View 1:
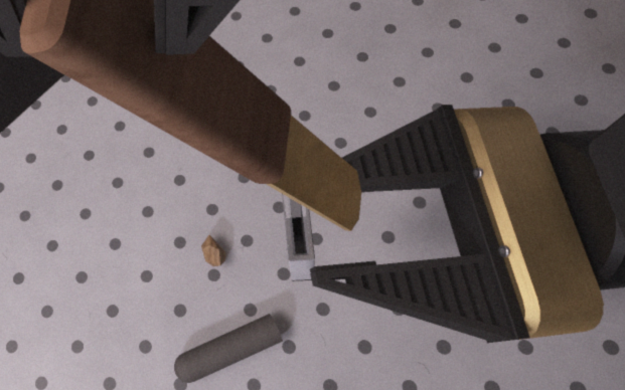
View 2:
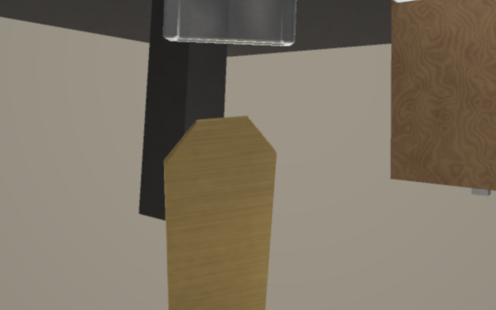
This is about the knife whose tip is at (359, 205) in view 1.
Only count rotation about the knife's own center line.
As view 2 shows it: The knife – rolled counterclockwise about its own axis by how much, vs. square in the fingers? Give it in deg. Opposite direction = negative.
13.2

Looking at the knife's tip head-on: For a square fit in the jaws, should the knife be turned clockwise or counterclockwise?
Clockwise

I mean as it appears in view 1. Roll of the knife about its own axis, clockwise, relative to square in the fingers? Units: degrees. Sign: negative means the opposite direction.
13.2

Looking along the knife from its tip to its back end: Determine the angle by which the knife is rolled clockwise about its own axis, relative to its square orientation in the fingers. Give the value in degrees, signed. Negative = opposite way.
-13.2
